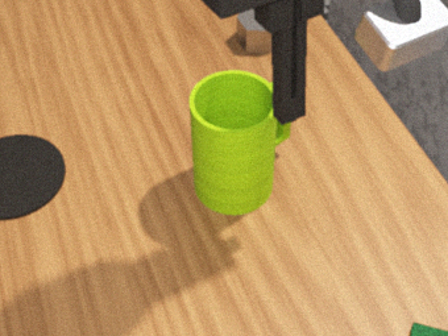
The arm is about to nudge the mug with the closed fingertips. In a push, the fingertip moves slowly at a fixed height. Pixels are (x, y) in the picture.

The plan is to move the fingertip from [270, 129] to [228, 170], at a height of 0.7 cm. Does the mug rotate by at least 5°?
Yes
